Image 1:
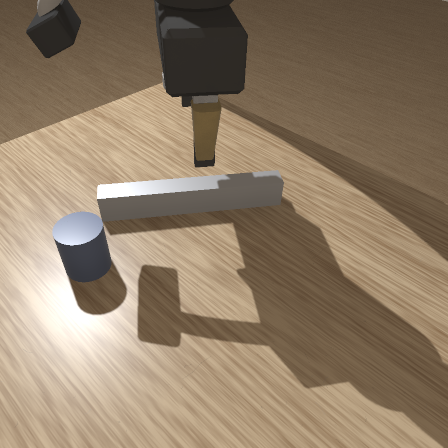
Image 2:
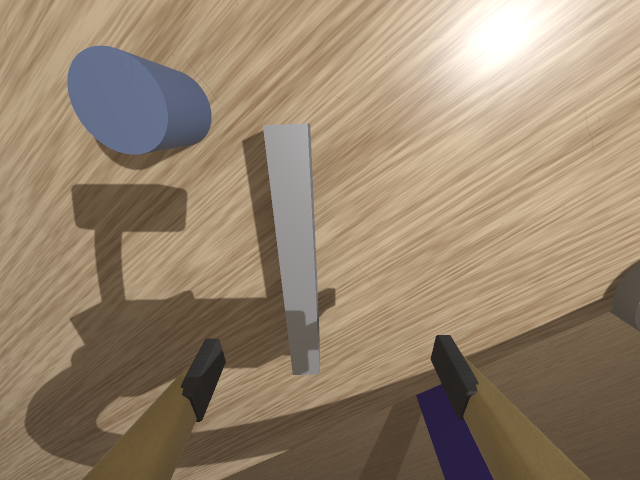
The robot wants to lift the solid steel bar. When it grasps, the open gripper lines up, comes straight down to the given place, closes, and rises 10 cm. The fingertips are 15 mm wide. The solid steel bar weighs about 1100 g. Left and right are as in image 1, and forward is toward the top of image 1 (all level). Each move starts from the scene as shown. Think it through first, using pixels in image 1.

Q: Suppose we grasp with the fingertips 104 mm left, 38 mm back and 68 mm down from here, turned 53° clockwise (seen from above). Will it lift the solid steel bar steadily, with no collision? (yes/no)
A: Open fingertips: (48, 231) and (137, 184)
Their height above the table: 13 mm
Way in: clear.
The fingers overlap it by 18 mm from their tips.
They meet a corner or a slope.
That's too steep for friction to hold.
Answer: no

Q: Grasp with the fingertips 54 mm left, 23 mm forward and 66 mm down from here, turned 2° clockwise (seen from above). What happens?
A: Open fingertips: (150, 146) and (152, 201)
Their height above the table: 15 mm
Way in: a finger hits the solid steel bar at (143, 194).
Answer: A finger hits the solid steel bar on the way in.

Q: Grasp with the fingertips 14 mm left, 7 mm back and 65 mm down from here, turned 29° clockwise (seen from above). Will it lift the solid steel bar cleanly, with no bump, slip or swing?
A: Open fingertips: (163, 218) and (202, 161)
Their height above the table: 16 mm
Way in: clear.
The fingers overlap it by 14 mm from their tips.
Width at the pads: 31 mm
Once gripped, the pads press on it about 20° from head-on.
Weight: about 1100 g
Center of mass: (192, 195), 16 mm horizontally from the middle of where it's gripped
That's more twist than the pads can resist.
Answer: No

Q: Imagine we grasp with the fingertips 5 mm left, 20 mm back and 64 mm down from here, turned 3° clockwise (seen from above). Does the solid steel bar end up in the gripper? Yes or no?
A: Open fingertips: (189, 165) and (195, 228)
Their height above the table: 17 mm
Way in: clear.
The fingers overlap it by 14 mm from their tips.
Width at the pads: 23 mm
Once gripped, the pads press on it head-on.
Weight: about 1100 g
Center of mass: (192, 195), 1 mm horizontally from the middle of where it's gripped
The pads can hold that.
Answer: Yes
